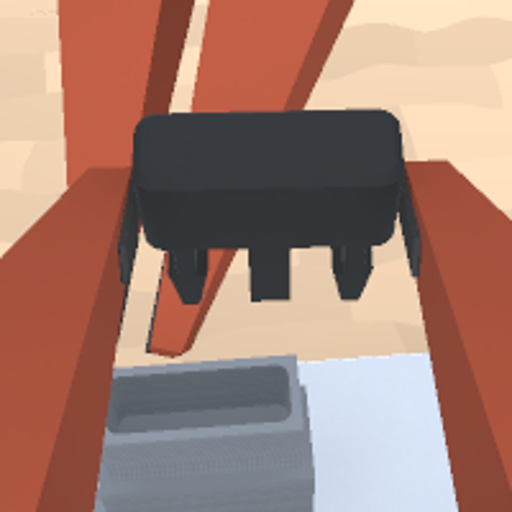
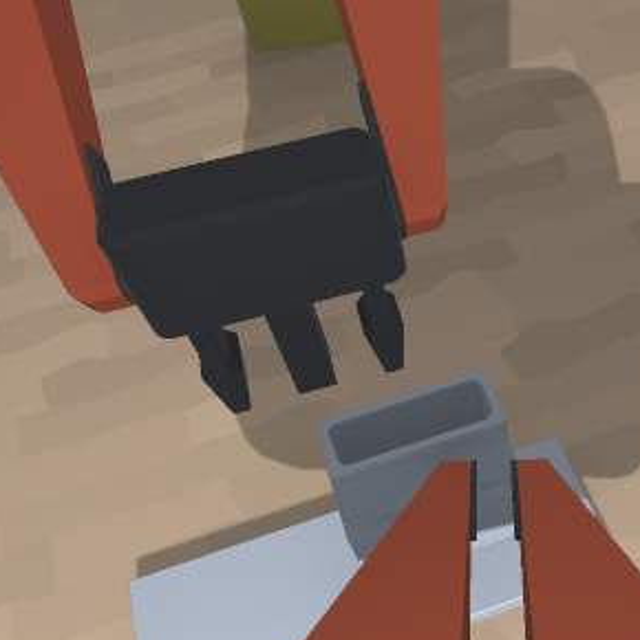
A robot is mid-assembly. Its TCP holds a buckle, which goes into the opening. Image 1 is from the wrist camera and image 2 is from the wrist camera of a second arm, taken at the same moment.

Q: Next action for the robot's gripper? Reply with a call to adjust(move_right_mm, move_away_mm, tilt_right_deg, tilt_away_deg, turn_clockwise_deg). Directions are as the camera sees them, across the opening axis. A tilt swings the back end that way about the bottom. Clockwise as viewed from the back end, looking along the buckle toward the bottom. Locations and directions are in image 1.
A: adjust(-12.2, -5.8, 0, 0, -3)
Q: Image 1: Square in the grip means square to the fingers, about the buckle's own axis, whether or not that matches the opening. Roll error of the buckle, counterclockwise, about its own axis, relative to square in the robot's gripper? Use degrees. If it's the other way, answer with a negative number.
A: 0
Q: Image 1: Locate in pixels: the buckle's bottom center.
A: x=270, y=277
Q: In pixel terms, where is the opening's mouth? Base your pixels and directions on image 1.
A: x=198, y=398
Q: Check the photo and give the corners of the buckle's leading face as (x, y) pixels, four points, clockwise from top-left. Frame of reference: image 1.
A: x=182, y=254, x=356, y=250, x=360, y=301, x=181, y=304
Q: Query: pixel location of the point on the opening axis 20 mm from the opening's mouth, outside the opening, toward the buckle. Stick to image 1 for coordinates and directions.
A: x=189, y=345
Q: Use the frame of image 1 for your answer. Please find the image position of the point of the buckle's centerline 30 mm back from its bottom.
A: x=267, y=158
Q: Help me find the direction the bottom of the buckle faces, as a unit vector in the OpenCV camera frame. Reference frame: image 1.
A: [0.02, 0.56, 0.83]
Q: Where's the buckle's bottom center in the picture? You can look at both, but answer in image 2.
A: x=314, y=370
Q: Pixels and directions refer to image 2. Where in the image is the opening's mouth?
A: x=410, y=421
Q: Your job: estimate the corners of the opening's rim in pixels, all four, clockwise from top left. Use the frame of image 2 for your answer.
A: x=326, y=426, x=478, y=377, x=495, y=415, x=338, y=468
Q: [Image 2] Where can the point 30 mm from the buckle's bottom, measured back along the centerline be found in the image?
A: x=246, y=201
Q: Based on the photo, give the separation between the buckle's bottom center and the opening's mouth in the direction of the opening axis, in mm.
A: 27.3 mm
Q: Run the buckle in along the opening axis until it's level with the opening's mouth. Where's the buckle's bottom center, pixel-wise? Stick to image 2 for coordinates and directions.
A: x=354, y=469
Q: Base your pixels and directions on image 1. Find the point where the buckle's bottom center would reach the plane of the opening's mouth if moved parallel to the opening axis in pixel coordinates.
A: x=271, y=357
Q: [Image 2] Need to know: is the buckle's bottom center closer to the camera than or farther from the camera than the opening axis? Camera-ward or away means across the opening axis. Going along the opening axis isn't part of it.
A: closer
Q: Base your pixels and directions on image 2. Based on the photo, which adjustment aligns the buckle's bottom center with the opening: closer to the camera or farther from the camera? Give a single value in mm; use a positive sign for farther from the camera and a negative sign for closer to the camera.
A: 6.3
